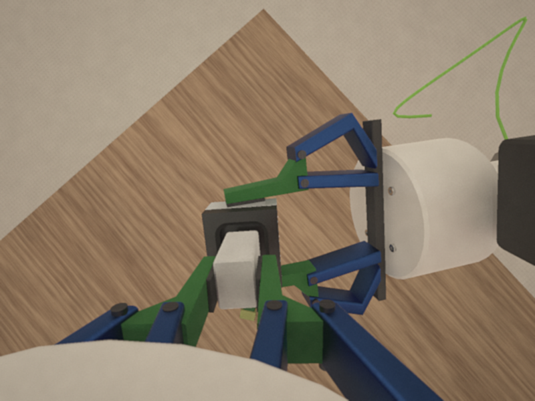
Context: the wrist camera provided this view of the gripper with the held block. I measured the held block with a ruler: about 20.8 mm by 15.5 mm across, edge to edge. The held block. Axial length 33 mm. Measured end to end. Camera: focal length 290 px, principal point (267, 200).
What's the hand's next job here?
It's lined up and straight, so guide it straight in.
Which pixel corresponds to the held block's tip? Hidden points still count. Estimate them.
(244, 251)
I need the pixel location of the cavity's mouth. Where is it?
(243, 251)
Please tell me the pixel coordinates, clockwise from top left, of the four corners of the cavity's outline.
(217, 227), (263, 224), (267, 275), (223, 278)
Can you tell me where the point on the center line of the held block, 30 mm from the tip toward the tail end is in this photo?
(236, 281)
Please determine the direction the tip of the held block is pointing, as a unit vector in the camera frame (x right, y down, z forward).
[0.02, -0.23, 0.97]
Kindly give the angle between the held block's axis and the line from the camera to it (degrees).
24.0°
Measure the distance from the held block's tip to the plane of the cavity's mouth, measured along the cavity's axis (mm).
2.4 mm
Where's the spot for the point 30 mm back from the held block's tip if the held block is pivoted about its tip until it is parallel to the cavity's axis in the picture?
(236, 281)
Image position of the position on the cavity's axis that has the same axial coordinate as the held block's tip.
(242, 253)
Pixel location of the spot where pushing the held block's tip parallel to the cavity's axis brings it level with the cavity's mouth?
(244, 249)
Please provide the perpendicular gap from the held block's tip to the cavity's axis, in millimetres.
1.7 mm
